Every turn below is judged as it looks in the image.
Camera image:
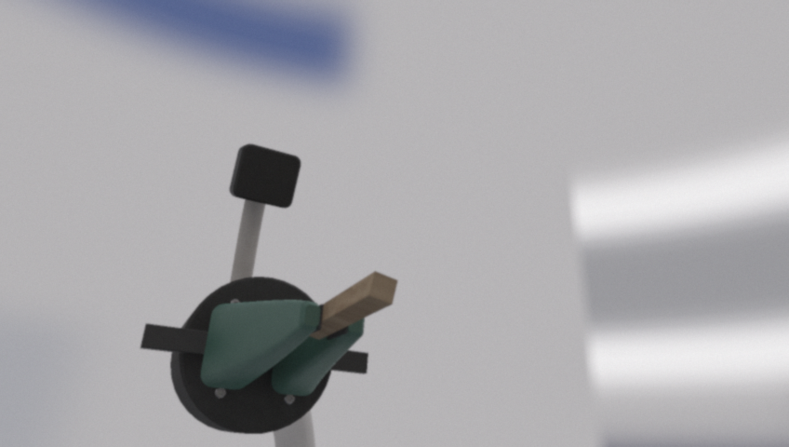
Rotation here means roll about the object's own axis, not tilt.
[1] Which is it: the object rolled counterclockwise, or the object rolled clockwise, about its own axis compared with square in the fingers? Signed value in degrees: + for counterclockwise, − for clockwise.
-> -11
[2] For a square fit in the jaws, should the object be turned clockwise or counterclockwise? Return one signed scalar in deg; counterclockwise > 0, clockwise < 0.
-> +11
